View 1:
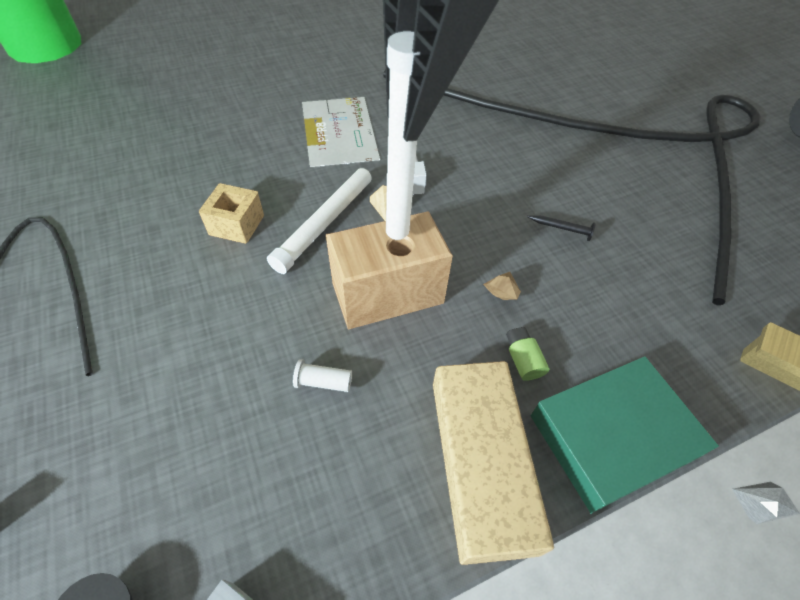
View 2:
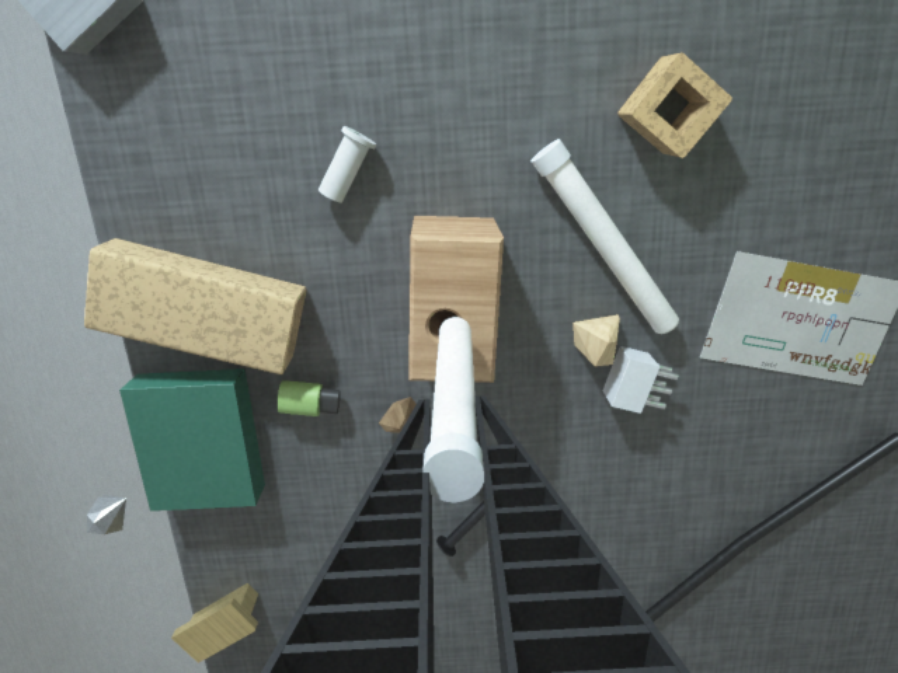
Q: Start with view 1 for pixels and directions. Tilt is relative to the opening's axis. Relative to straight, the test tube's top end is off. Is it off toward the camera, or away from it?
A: toward
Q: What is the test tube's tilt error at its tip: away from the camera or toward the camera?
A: The tip is off by 2° away from the camera.
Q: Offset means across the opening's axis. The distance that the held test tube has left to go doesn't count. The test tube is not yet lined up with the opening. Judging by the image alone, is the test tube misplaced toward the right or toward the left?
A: Toward the left
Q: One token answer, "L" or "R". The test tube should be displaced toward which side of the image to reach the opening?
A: R
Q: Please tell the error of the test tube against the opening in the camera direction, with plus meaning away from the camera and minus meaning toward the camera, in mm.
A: +3.7 mm
